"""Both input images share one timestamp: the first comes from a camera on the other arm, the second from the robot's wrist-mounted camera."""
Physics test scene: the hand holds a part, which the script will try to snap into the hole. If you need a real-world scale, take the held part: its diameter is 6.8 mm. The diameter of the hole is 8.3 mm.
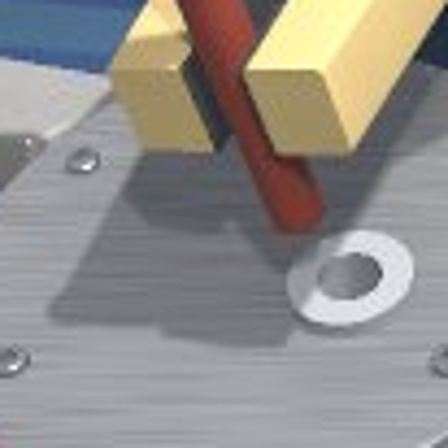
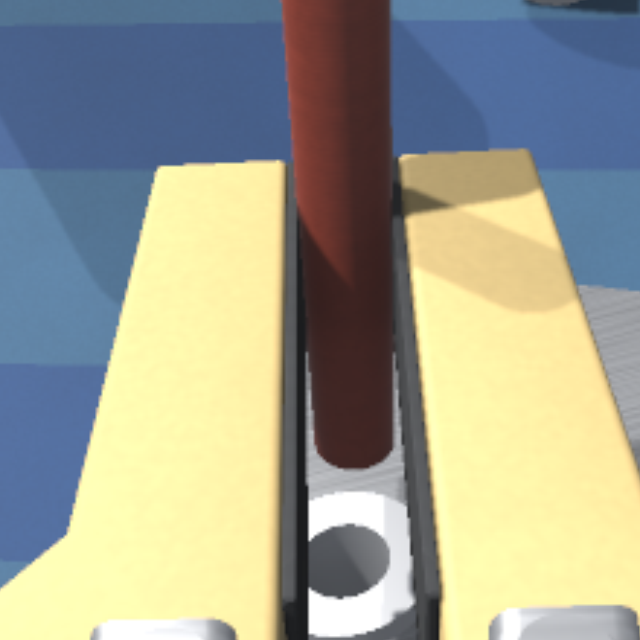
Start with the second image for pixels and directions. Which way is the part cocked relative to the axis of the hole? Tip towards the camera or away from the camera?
Away
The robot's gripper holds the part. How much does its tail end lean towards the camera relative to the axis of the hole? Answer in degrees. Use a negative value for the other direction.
2
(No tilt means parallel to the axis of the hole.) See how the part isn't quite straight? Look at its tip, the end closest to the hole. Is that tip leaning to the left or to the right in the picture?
Left
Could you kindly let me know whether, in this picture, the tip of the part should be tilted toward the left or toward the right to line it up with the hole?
The tip should be tilted toward the right.
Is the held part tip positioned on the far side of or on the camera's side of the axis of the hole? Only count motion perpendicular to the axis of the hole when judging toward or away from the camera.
Far side
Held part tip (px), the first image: (300, 219)
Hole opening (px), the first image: (349, 276)
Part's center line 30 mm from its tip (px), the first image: (214, 13)
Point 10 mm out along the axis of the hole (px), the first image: (333, 218)
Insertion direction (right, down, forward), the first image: [0.14, 0.62, 0.77]
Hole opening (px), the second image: (344, 560)
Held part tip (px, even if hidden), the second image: (354, 445)
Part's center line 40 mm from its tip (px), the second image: (336, 13)
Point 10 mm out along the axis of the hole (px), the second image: (325, 486)
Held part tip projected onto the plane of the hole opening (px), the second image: (374, 533)
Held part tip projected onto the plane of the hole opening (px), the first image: (321, 288)
